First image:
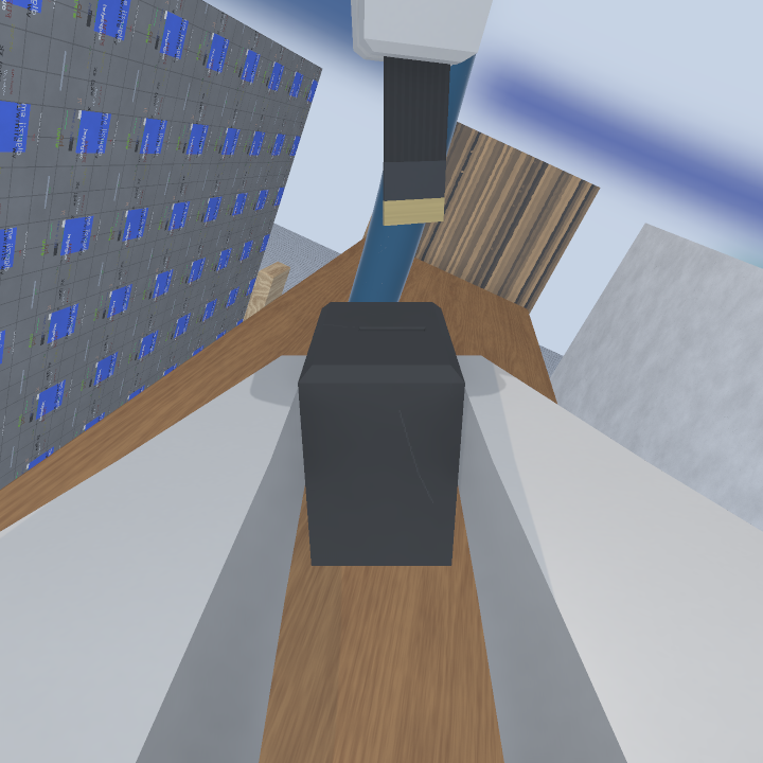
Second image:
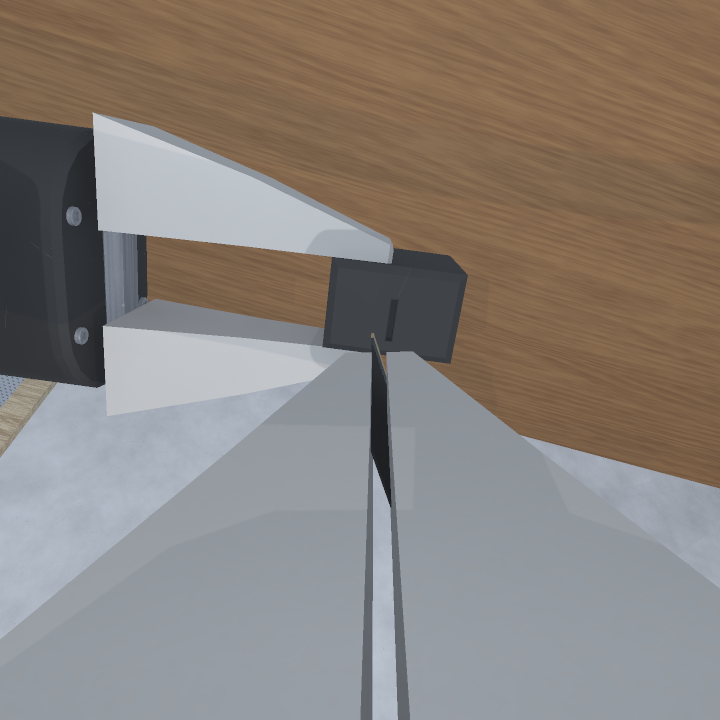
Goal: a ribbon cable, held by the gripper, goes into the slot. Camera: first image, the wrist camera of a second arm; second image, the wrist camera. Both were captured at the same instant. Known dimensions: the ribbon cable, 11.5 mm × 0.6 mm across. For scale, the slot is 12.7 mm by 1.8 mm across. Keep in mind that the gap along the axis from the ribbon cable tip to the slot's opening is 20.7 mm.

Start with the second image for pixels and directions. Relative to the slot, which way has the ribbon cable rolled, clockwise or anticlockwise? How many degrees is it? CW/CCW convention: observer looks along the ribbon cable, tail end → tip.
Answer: Anticlockwise, 25°
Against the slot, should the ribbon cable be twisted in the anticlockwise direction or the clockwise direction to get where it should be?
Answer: clockwise
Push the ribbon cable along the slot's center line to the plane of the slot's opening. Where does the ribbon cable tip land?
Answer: (378, 330)
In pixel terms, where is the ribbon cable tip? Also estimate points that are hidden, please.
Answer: (379, 353)
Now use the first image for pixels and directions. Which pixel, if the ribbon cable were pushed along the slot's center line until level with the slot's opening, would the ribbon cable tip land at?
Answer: (411, 334)
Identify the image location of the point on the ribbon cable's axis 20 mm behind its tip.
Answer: (417, 93)
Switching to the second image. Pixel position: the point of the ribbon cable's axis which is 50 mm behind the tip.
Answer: (380, 449)
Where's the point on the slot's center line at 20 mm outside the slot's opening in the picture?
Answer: (393, 341)
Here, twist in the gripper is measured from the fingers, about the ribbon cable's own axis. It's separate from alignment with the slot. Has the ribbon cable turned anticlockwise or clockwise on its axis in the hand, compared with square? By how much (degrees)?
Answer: Anticlockwise, 16°
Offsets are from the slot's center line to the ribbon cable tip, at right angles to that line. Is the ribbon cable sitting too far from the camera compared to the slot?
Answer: Yes
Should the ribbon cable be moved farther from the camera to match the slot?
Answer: No
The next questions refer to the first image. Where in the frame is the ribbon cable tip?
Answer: (413, 223)
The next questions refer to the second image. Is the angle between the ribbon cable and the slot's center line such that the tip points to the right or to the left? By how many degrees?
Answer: 0°
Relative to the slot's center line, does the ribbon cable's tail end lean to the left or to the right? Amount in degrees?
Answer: 0°
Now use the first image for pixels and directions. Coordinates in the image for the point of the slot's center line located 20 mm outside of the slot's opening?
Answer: (393, 224)
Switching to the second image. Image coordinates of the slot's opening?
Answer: (391, 321)
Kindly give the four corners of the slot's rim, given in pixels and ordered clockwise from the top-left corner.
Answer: (391, 299), (397, 300), (391, 341), (385, 341)
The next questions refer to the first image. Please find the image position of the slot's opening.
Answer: (392, 328)
